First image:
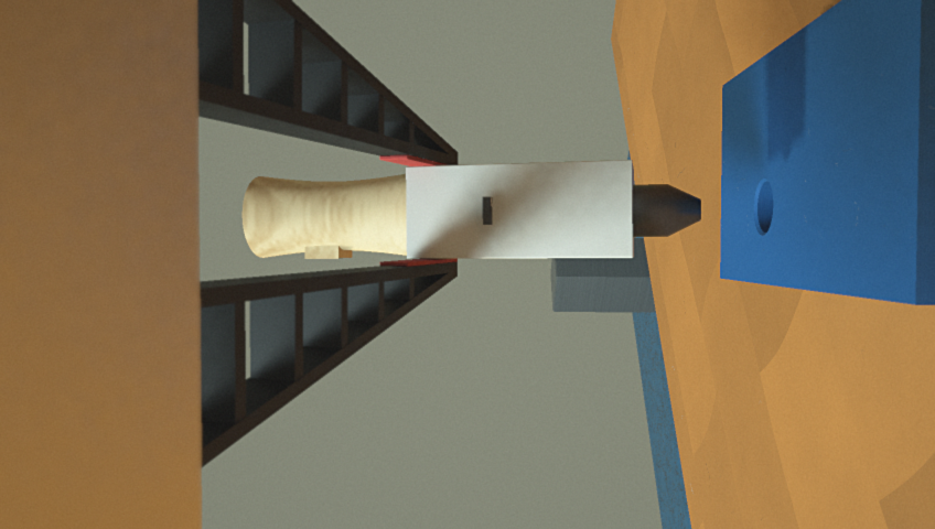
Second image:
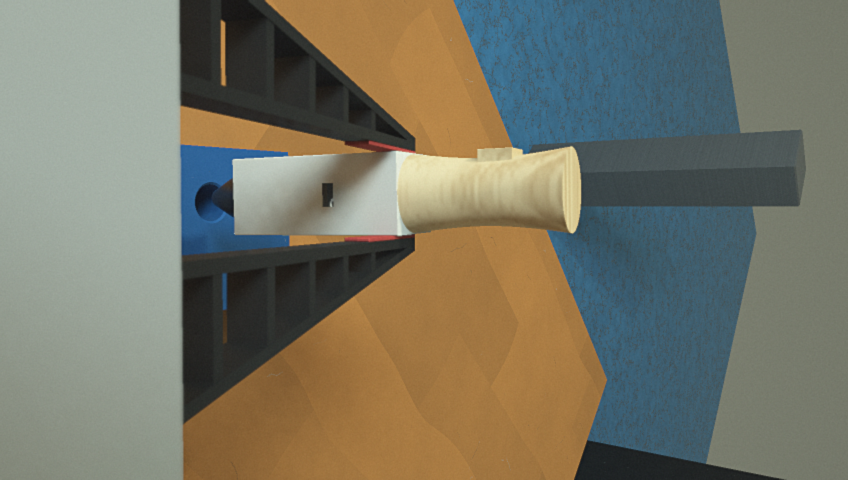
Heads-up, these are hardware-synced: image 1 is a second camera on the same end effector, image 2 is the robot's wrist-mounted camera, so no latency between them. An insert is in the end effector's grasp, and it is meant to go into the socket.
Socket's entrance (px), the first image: (763, 207)
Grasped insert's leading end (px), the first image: (700, 209)
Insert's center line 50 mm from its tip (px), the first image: (450, 214)
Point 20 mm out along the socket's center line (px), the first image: (665, 206)
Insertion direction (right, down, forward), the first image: [1.00, 0.01, -0.04]
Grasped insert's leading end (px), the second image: (217, 198)
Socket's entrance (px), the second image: (211, 202)
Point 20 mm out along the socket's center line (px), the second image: (259, 202)
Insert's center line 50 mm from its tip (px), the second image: (388, 194)
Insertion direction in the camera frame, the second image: [-0.82, -0.03, 0.57]
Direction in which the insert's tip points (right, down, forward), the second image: [-0.91, -0.01, 0.41]
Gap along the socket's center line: 15.5 mm
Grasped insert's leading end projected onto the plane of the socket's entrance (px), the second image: (180, 198)
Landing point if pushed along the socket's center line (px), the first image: (781, 210)

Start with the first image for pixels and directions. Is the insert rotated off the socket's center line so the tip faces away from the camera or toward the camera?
Toward

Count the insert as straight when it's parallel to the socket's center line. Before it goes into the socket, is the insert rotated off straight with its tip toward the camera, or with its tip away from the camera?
It's rotated with its tip toward the camera.

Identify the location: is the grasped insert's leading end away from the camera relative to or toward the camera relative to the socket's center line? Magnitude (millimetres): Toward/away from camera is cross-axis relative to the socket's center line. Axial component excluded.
Toward, 10.5 mm

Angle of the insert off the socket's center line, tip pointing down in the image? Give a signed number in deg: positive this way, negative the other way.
-1

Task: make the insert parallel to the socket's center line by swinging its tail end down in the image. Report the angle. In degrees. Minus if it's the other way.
-1

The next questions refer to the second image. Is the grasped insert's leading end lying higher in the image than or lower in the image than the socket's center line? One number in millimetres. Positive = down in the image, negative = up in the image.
-1.2

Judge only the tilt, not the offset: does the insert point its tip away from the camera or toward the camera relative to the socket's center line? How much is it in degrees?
Toward, 11°

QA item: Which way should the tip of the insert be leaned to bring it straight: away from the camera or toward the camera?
The tip should be leaned 11° away from the camera.

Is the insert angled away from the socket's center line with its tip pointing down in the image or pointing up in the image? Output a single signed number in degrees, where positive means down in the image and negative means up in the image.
+1

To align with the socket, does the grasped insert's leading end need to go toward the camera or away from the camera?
Away

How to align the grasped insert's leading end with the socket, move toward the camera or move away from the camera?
Away
